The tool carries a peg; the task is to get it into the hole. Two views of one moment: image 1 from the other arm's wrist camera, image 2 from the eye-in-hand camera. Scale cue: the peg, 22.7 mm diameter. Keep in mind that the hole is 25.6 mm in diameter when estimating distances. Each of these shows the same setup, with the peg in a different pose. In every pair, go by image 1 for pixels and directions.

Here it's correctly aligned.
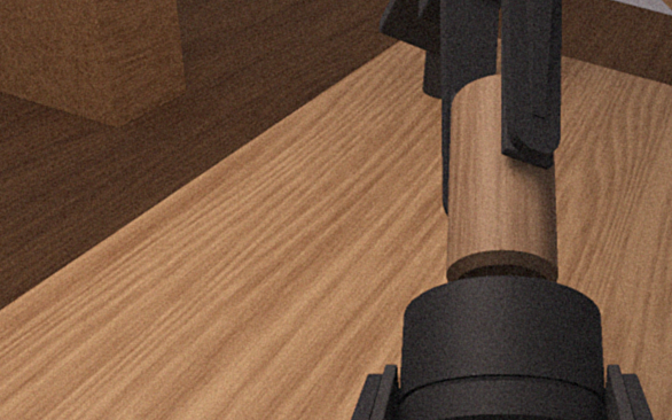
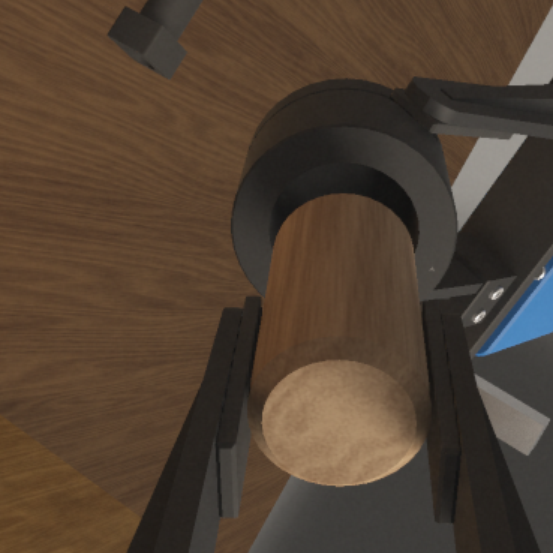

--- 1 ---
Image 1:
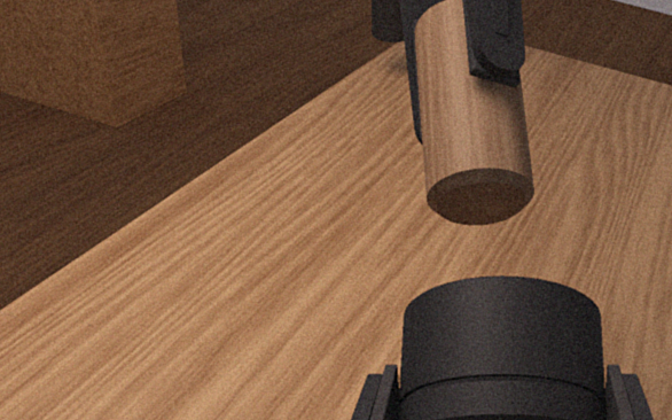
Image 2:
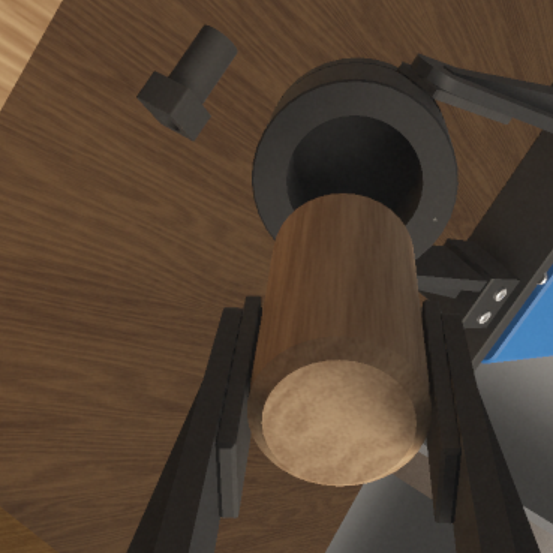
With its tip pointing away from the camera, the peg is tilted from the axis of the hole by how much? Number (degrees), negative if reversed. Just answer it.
4

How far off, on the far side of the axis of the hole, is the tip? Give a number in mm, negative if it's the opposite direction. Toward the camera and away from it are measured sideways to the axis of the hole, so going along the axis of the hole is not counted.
-1.1

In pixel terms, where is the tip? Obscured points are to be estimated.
(481, 205)

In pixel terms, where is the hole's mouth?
(502, 319)

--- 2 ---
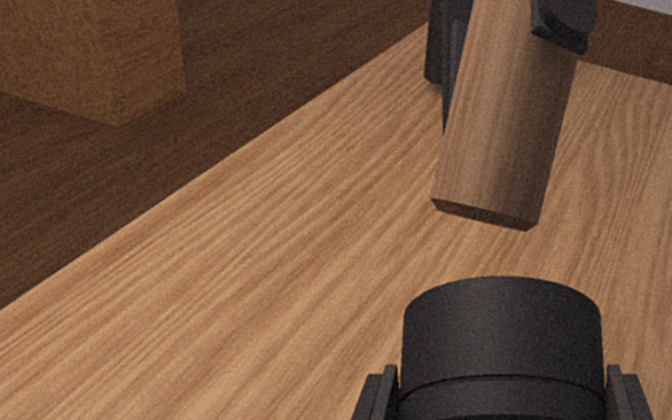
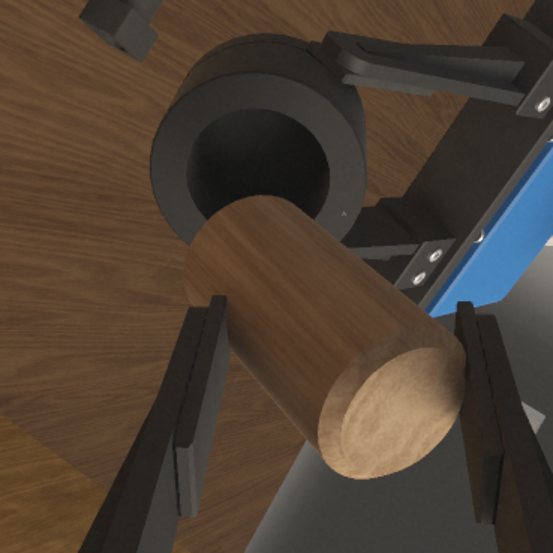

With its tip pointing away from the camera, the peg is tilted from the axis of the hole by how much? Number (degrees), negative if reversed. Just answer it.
29

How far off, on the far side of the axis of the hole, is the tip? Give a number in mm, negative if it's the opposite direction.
-2.0

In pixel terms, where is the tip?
(481, 221)

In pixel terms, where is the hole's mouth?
(502, 319)

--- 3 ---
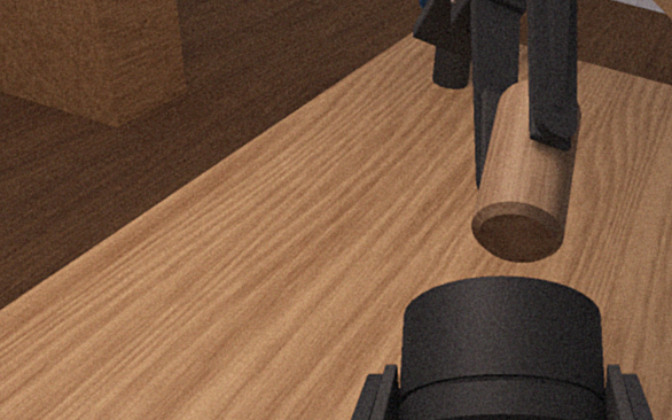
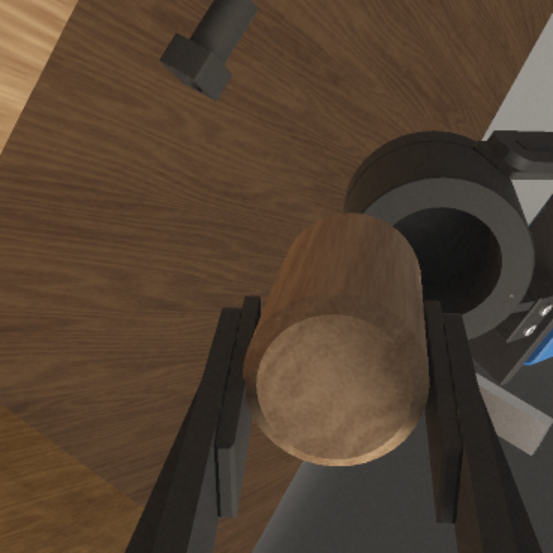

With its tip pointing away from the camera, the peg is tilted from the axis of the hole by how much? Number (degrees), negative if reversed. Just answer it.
-8

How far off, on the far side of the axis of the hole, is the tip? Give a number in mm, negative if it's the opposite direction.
22.0

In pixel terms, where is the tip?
(516, 239)

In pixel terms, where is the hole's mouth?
(502, 319)
